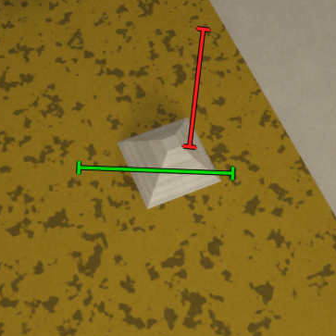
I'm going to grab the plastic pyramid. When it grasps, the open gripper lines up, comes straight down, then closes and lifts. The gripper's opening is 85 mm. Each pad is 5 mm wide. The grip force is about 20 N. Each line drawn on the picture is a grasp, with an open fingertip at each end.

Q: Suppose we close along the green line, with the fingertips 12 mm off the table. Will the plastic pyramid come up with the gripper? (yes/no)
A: no
